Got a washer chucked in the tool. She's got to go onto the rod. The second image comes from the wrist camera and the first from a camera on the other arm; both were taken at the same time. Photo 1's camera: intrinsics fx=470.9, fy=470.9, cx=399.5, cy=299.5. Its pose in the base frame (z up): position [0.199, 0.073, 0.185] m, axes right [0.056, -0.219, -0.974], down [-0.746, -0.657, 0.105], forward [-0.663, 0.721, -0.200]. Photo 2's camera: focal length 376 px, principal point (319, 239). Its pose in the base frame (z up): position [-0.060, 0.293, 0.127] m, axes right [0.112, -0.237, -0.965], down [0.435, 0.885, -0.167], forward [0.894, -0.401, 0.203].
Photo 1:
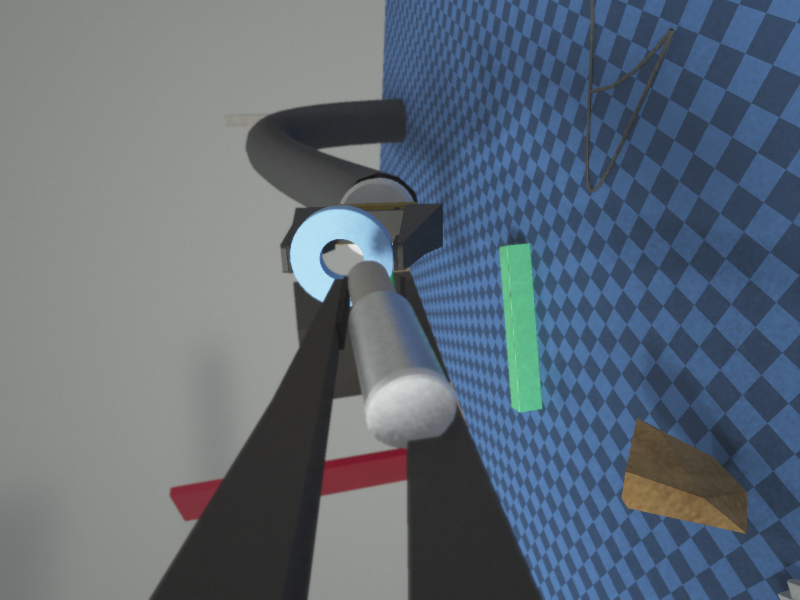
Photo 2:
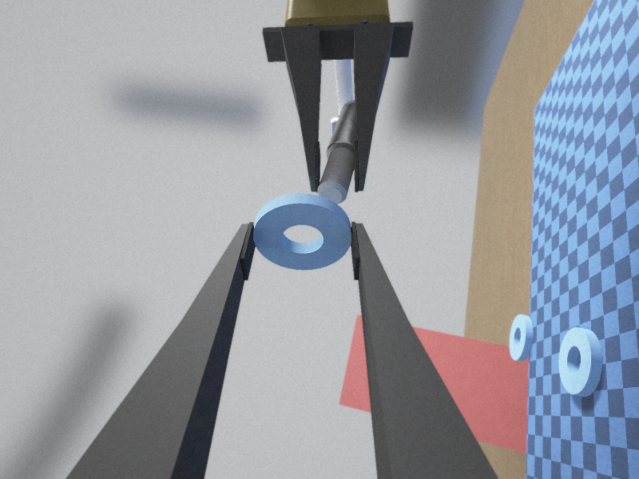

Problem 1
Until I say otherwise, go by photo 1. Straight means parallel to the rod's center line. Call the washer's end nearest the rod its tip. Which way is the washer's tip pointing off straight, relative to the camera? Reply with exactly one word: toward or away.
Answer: toward
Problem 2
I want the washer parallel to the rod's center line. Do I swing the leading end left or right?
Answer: Right
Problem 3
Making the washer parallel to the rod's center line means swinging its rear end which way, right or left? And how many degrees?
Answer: Left, 12 degrees
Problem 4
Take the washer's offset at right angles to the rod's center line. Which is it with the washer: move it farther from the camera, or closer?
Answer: Move it closer to the camera, 2 mm.
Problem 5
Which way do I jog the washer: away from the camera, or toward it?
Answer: toward
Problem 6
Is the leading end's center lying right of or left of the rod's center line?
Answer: Left
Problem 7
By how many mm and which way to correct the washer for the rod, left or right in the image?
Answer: 7 mm right
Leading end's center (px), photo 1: (341, 260)
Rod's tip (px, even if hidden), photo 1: (367, 277)
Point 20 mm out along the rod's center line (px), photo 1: (360, 257)
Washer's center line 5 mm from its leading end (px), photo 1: (343, 256)
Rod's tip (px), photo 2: (331, 195)
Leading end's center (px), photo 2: (302, 229)
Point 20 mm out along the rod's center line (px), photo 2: (322, 225)
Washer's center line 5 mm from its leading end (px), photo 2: (302, 237)
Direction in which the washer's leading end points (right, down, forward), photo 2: [0.00, -0.74, 0.68]
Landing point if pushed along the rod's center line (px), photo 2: (317, 189)
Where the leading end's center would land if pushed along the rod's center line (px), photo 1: (348, 287)
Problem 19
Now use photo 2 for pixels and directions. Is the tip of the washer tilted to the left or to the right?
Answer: The tip is tilted to the left.
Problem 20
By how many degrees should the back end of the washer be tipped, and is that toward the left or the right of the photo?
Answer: 12°, toward the left.
